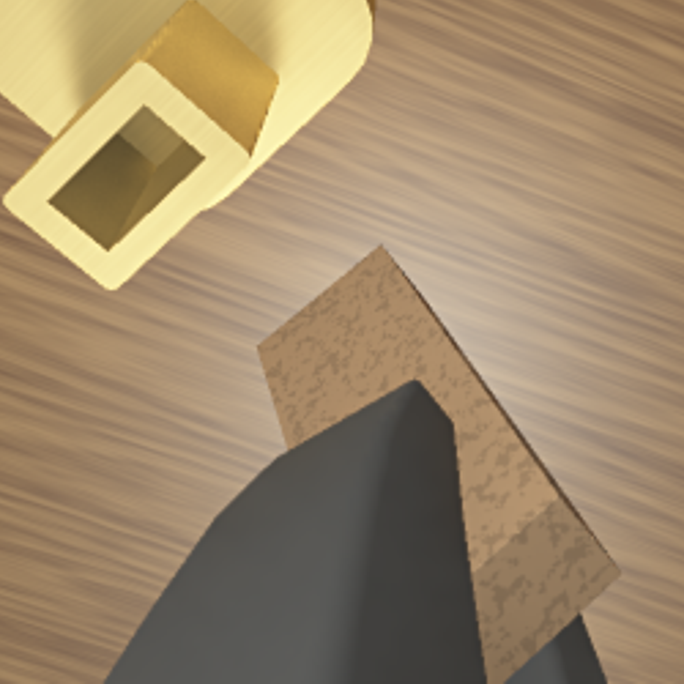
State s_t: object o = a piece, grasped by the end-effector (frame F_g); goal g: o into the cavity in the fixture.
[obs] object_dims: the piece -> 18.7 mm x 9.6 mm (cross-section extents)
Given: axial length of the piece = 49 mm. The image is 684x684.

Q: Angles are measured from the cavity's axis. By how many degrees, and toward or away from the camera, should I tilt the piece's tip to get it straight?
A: 12.9 degrees, toward the camera.

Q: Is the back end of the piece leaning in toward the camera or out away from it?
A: toward

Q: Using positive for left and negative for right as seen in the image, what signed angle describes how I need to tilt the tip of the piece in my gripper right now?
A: -13.6°

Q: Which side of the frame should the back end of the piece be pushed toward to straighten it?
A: Left

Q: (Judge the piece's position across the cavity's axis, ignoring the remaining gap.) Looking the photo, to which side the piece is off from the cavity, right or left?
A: Right

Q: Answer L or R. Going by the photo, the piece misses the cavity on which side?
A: R

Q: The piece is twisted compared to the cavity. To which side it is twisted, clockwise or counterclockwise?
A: Clockwise

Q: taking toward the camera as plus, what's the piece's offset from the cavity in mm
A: -1 mm
